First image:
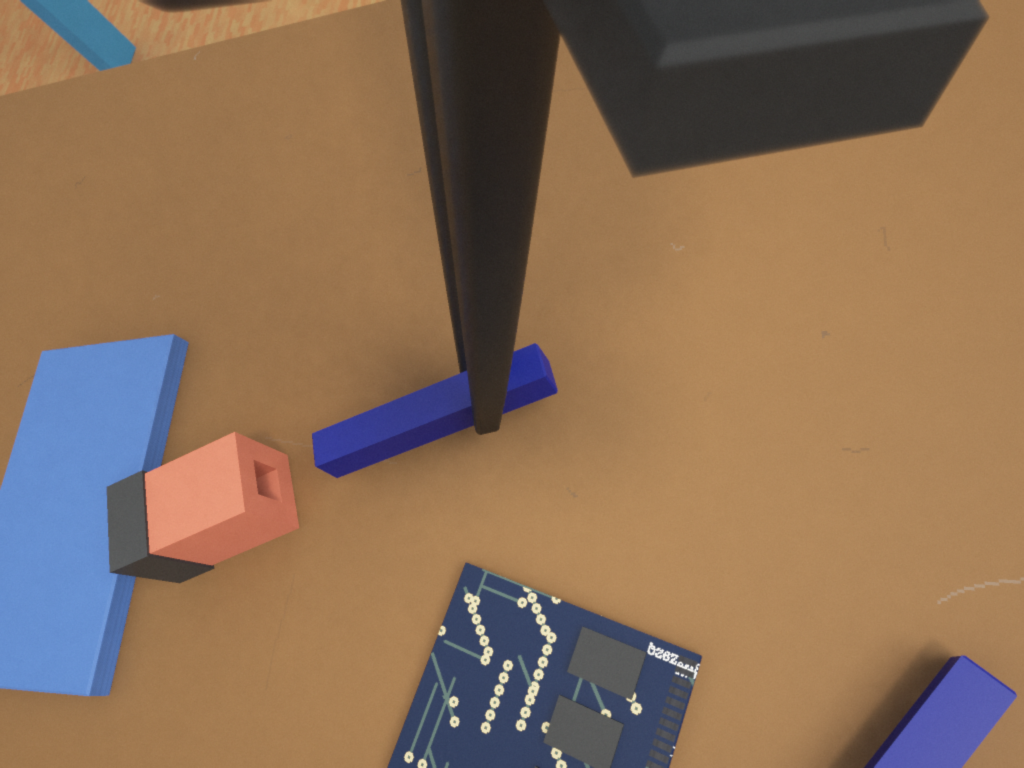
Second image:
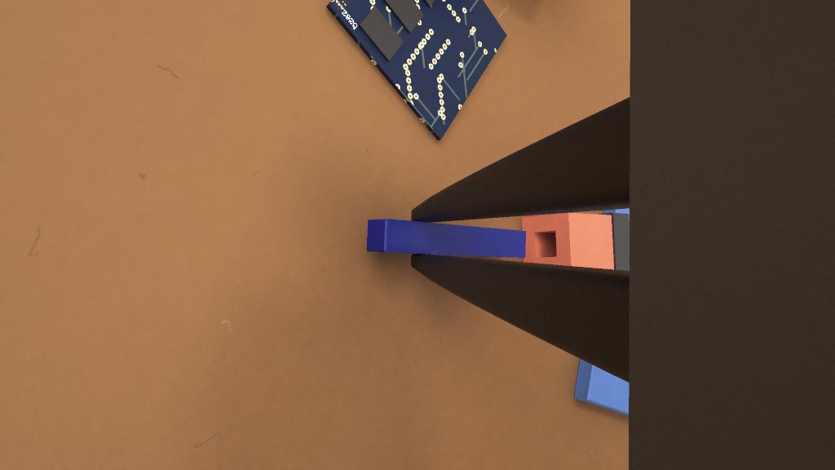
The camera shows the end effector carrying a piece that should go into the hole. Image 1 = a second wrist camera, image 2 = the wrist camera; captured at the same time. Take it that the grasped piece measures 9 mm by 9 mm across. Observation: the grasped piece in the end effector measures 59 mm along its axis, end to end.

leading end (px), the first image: (323, 456)
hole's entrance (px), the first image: (267, 481)
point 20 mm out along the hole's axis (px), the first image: (336, 450)
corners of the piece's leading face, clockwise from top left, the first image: (311, 436), (330, 447), (334, 476), (314, 466)
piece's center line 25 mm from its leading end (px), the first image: (414, 420)
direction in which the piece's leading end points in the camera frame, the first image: [-0.91, 0.36, 0.21]
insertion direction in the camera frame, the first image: [-0.90, 0.39, 0.19]
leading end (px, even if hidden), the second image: (516, 244)
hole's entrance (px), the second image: (545, 244)
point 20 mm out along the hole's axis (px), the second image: (508, 244)
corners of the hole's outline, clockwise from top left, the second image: (534, 232), (555, 230), (556, 256), (535, 257)
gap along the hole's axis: 16.1 mm
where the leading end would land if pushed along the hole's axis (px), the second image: (545, 244)
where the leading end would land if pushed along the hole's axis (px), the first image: (267, 481)
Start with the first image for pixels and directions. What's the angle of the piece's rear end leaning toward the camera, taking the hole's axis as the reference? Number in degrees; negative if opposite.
+1
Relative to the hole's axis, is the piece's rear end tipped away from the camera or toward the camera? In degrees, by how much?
1 degree toward
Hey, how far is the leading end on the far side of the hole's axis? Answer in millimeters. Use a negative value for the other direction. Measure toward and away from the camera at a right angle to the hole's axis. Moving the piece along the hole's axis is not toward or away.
0.0
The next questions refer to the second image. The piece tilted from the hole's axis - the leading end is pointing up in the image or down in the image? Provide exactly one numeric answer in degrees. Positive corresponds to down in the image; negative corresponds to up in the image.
+3
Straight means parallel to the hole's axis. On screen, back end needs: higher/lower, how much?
Lower, 3°
